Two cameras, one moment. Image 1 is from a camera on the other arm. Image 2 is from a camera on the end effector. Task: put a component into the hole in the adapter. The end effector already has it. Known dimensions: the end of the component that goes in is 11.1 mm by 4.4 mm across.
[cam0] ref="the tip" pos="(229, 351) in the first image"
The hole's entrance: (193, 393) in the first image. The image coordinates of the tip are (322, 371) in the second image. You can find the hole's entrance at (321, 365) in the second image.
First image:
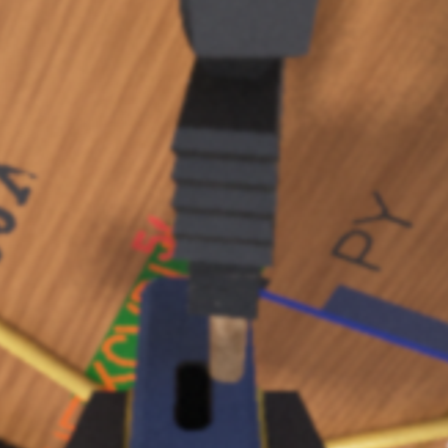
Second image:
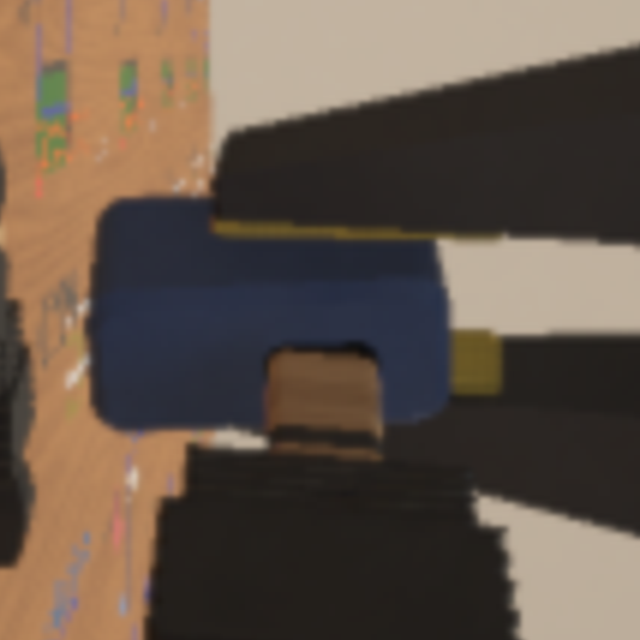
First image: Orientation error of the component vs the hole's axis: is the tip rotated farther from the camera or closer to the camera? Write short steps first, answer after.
If it were straight, the component would be seen about 41° from end-on
It's seen about 43° from end-on
Its rear end leans 43 - 41 = 2° farther from the camera, so its tip points closer to the camera
So: closer
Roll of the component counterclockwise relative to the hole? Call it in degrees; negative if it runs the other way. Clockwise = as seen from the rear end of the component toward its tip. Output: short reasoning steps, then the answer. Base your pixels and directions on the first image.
Across its tip, its midline runs from (214, 350) to (243, 353)
Matched to the hole, that would run from (214, 351) to (244, 351)
So it's rolled about 7° clockwise
So: -7
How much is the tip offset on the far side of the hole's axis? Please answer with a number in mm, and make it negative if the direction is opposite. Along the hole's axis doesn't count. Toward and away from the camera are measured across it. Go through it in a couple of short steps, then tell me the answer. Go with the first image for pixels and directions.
The first image: tip at (229, 351), hole at (193, 393)
The second image: tip at (322, 371), hole at (321, 365)
Let g be the gap along the axis, d the offset away from the first image's camera, and s the offset to the right in the first image
s ≈ 4.9 mm
In the first image it looks 5.4 mm out along the axis: 0.62 g + 0.78 d - 0.02 s = 5.4
In the second image it looks 0.1 mm across the axis (right is positive): -1.0 d + 0.09 s = 0.1
Solving: g = 8.4 mm, d = 0.3 mm
So: 0.3
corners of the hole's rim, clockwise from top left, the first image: (178, 361), (208, 361), (210, 428), (176, 428)
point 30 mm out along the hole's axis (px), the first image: (193, 235)
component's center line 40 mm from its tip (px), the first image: (235, 103)
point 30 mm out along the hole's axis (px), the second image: (340, 551)
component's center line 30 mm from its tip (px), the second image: (326, 570)
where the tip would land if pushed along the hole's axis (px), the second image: (318, 326)
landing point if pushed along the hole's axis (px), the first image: (227, 392)
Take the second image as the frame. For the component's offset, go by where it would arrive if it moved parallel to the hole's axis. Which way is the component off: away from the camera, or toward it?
toward
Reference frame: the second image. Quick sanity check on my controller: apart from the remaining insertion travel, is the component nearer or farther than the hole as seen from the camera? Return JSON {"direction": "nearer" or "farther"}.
{"direction": "nearer"}
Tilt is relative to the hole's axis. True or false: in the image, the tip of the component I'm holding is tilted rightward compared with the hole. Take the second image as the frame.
True
